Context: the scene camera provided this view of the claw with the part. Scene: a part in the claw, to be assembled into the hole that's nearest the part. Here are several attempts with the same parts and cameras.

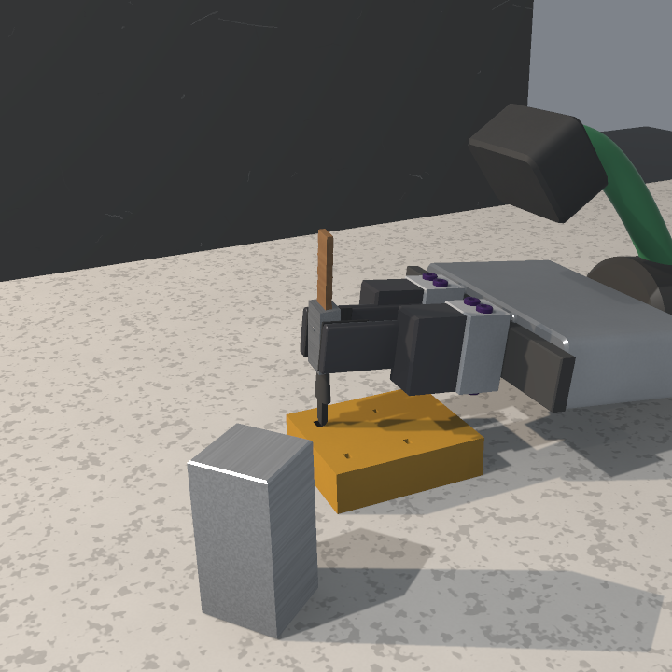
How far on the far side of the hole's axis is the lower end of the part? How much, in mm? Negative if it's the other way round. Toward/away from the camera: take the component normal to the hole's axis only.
-0.7

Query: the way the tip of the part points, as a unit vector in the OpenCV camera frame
[-0.02, 0.88, 0.47]

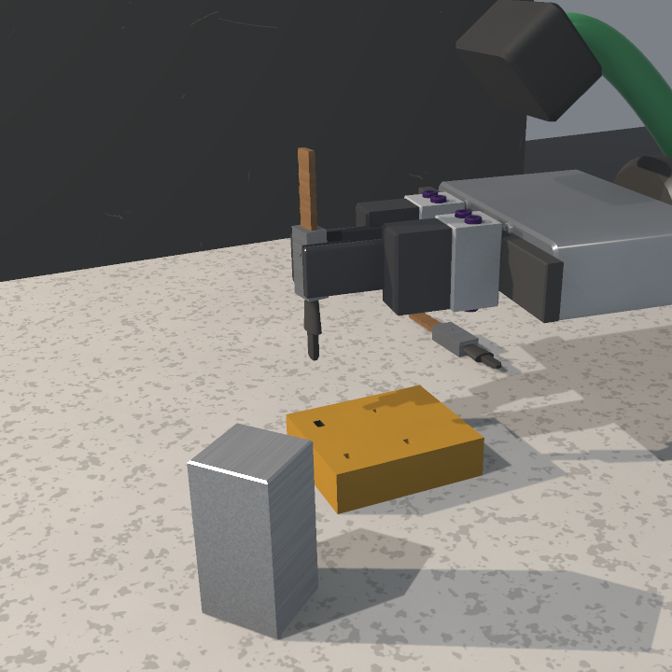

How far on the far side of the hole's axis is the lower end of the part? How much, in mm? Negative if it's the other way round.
0.3

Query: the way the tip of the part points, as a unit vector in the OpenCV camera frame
[0.02, 0.92, 0.39]

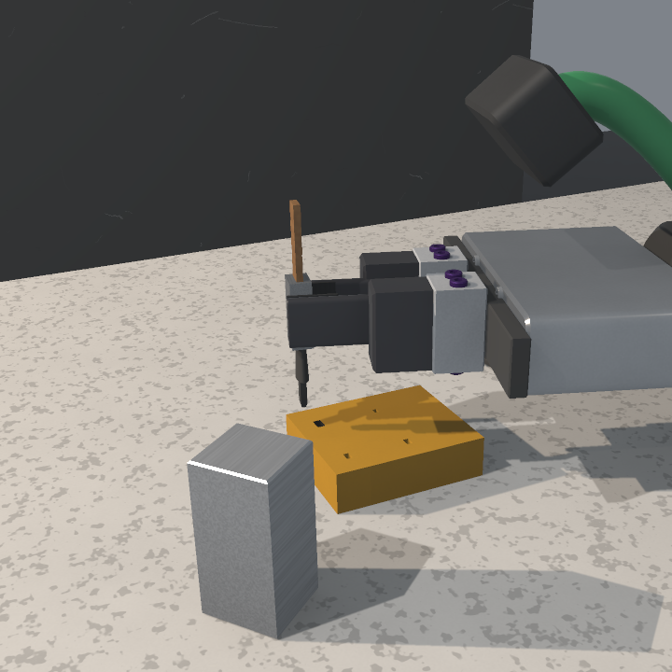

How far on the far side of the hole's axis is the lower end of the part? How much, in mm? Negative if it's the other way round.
-3.0

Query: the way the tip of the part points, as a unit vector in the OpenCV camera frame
[0.02, 0.92, 0.39]
